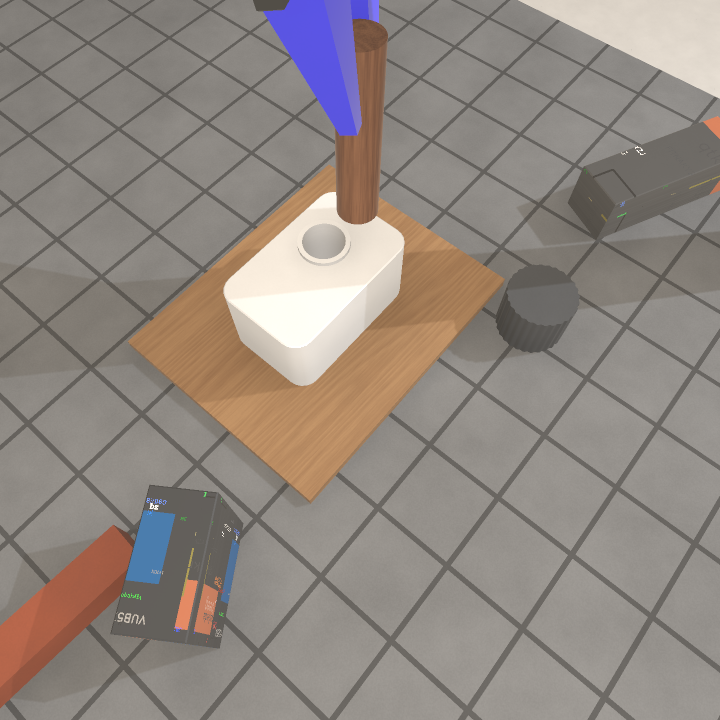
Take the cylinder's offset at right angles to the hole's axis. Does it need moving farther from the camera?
No.

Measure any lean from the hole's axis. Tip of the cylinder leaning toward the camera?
Yes

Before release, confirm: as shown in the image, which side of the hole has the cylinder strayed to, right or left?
Right
